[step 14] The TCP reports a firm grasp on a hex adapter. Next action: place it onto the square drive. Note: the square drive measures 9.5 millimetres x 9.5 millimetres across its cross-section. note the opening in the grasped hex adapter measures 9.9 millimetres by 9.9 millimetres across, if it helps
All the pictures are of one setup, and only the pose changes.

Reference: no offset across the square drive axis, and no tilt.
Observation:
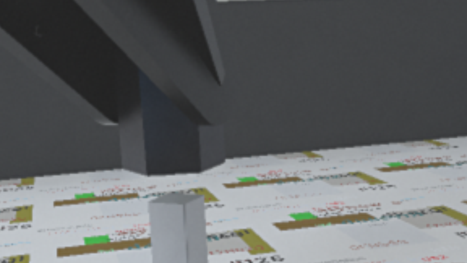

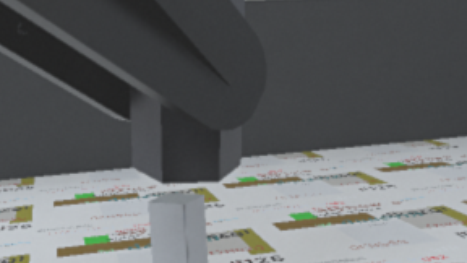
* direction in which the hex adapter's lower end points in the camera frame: [-0.01, 0.93, 0.36]

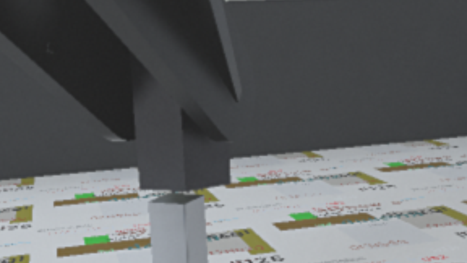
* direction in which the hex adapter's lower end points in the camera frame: [0.05, 0.98, 0.18]

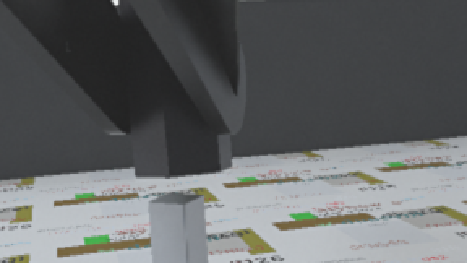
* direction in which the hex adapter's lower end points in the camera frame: [0.08, 0.99, 0.11]

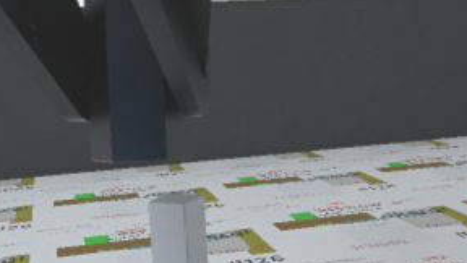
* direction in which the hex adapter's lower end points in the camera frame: [0.03, 0.99, 0.11]
